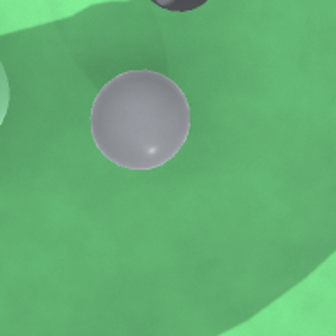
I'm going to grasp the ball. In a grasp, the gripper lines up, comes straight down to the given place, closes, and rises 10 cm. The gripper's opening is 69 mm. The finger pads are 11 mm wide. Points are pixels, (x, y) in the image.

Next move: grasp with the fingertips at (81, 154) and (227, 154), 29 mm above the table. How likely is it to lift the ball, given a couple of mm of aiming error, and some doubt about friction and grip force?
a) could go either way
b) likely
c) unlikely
a
